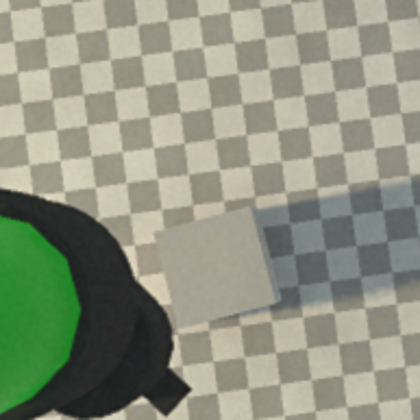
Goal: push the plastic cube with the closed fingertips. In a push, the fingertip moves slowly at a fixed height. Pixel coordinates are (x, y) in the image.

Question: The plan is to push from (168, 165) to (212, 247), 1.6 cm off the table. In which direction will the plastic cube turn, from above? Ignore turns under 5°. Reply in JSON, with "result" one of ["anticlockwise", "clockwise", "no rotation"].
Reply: {"result": "no rotation"}
